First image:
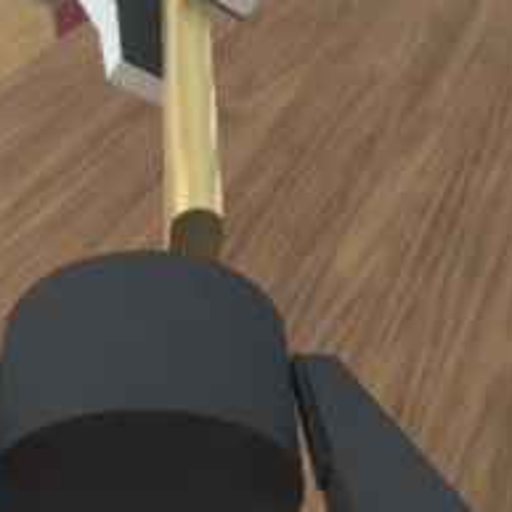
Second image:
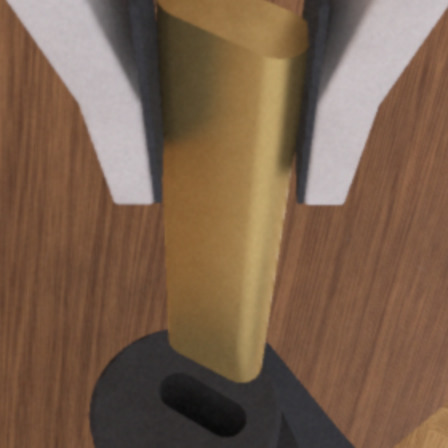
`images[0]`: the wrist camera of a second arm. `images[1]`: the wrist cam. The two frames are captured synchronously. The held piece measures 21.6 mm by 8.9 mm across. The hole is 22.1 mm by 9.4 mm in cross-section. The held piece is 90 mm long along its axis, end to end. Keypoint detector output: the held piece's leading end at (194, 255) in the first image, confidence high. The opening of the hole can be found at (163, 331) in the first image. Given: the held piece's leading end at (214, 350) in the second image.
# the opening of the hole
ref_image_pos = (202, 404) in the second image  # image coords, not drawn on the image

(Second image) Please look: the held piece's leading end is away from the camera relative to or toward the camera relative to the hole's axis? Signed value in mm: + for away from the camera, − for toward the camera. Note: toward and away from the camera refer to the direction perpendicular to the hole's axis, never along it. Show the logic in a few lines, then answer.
The second image: leading end at (214, 350), hole at (202, 404)
The first image: leading end at (194, 255), hole at (163, 331)
Let g be the gap along the axis, d the offset away from the second image's camera, and s the offset to the right in the second image
s ≈ 2.2 mm
In the second image it looks 11.7 mm out along the axis: 0.43 g + 0.9 d - 0.01 s = 11.7
In the first image it looks 12.7 mm out along the axis: 0.77 g - 0.34 d + 0.54 s = 12.7
Solving: g = 17.1 mm, d = 4.9 mm
So: +4.9
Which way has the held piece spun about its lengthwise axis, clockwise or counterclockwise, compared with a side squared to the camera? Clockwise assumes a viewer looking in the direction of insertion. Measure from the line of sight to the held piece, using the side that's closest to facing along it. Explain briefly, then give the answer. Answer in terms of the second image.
Across its leading end, its midline runs from (172, 328) to (258, 373)
Square to the camera, that would run from (165, 347) to (264, 353)
So it's rolled about 27° clockwise
So: clockwise
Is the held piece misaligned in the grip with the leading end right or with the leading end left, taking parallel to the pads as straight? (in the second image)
left
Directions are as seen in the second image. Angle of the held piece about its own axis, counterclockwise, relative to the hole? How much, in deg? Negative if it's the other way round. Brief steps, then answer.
Across its leading end, its midline runs from (172, 328) to (258, 373)
Matched to the hole, that would run from (173, 326) to (257, 374)
So it's rolled about 3° counterclockwise
So: +3
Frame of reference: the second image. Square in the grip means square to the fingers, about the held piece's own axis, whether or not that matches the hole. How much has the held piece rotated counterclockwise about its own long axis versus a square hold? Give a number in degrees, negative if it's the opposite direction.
-30
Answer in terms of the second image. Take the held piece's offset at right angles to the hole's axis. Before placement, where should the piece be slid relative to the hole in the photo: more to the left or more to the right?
It should be slid more to the left.
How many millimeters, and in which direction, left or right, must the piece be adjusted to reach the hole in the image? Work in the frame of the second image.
2.2 mm, left
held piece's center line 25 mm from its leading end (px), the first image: (190, 159)
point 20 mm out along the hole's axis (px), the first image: (162, 240)
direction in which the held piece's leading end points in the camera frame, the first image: [0.03, 0.73, -0.68]
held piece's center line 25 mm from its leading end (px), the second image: (218, 287)
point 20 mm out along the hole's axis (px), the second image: (203, 363)
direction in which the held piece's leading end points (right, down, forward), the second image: [-0.07, 0.47, 0.88]
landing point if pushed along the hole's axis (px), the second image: (213, 385)
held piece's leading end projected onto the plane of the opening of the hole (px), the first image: (197, 334)
